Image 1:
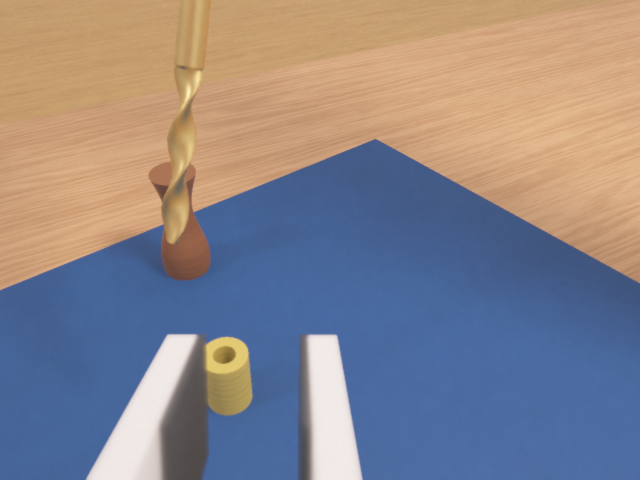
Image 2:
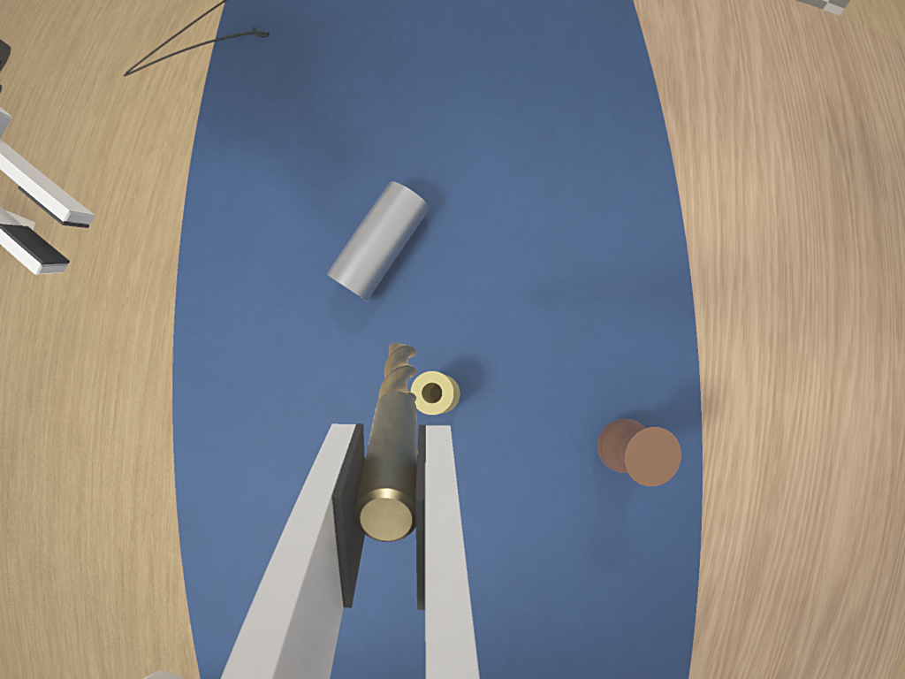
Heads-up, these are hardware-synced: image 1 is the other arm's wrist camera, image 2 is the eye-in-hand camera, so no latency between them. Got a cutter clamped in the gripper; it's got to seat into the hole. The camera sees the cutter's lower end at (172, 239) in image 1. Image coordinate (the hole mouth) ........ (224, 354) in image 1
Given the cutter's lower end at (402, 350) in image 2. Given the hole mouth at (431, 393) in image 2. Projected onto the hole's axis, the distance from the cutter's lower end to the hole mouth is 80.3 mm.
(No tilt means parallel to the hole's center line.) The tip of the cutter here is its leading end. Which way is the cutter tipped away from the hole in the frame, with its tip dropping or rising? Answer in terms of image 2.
rising
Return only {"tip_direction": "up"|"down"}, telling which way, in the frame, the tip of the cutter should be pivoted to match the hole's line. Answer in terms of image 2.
{"tip_direction": "down"}
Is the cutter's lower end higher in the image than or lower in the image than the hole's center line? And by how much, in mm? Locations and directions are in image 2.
15.6 mm higher
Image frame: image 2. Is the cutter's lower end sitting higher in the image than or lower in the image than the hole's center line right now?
Higher
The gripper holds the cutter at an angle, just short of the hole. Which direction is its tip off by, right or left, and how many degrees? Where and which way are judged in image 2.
Left, 10.3 degrees
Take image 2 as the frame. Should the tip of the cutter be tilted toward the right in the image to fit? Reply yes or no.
yes
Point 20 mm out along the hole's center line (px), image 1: (220, 327)
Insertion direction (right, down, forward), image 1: [-0.01, 0.79, 0.61]
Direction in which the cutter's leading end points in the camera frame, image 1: [-0.16, 0.94, 0.30]
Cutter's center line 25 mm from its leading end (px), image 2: (400, 367)
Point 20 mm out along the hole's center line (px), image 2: (425, 392)
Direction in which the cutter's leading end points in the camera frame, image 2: [-0.06, -0.22, 0.97]
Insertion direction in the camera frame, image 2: [0.12, 0.11, 0.99]
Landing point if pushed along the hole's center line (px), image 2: (433, 364)
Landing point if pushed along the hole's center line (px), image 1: (195, 368)
